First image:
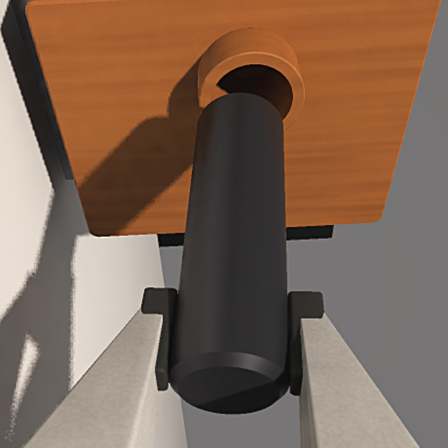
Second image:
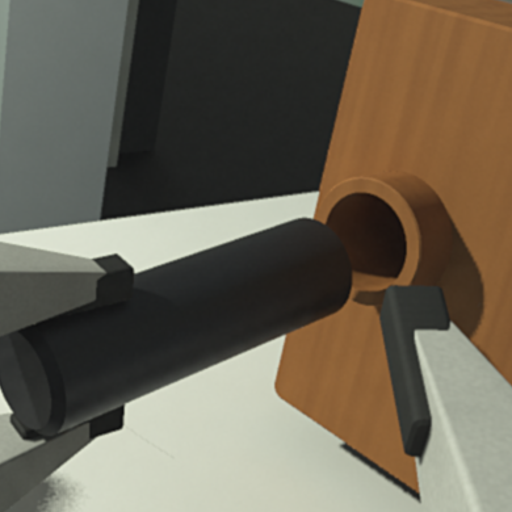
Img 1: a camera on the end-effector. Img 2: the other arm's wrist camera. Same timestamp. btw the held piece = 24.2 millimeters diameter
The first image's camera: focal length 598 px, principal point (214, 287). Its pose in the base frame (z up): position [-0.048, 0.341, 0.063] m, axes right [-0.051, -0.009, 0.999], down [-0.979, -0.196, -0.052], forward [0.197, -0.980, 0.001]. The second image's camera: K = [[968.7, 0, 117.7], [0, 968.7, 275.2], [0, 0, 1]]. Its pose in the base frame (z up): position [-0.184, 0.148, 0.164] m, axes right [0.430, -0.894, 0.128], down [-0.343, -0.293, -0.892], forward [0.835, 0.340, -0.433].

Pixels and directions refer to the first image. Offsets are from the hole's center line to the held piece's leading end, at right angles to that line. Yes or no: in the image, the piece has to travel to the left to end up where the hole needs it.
No
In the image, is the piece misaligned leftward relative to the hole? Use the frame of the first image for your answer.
Yes
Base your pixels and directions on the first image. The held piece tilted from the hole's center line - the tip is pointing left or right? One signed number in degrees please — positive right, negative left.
5
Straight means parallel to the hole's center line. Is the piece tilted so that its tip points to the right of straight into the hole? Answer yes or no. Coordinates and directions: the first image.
yes
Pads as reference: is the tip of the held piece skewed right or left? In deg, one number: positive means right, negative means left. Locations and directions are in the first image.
0
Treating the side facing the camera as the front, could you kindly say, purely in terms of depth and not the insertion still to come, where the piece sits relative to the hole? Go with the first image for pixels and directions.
In front of it
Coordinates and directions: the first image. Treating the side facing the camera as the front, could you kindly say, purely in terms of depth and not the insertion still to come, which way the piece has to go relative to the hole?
Toward the back
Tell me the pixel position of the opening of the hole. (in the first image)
(251, 101)
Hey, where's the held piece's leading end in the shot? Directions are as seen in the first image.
(240, 125)
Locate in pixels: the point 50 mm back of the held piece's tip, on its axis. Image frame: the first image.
(234, 261)
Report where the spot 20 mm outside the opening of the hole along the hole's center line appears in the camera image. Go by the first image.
(257, 144)
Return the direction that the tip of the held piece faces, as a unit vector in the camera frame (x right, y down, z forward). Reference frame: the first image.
[0.05, -0.79, 0.60]
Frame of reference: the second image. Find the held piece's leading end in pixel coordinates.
(317, 265)
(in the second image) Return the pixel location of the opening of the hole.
(363, 242)
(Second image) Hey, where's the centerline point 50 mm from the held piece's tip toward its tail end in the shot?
(156, 327)
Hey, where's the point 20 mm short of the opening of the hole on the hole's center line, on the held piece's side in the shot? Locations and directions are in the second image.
(309, 256)
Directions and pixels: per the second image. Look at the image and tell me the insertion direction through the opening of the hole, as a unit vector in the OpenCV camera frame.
[0.78, -0.18, 0.60]
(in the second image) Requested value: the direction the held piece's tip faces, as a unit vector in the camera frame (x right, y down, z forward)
[0.79, -0.26, 0.56]
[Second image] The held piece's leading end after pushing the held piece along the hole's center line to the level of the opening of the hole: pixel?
(353, 255)
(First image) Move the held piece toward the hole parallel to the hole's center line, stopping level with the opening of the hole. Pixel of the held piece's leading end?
(237, 96)
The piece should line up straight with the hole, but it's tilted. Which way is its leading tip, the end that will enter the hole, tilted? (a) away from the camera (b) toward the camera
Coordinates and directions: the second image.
b
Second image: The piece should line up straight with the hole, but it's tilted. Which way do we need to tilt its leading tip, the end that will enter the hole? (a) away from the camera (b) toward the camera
a
